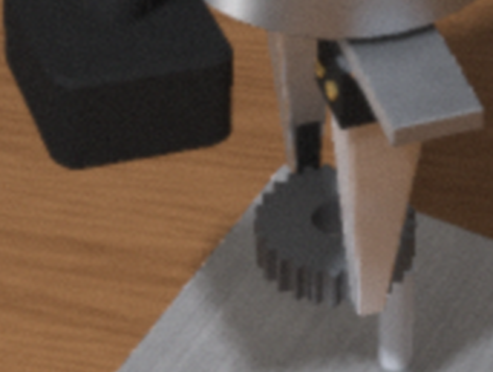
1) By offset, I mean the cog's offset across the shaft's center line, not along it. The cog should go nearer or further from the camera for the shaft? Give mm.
Further, 3.8 mm.
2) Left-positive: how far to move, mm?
-16.3 mm
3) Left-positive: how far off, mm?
16.3 mm
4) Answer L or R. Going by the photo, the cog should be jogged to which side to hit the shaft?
R
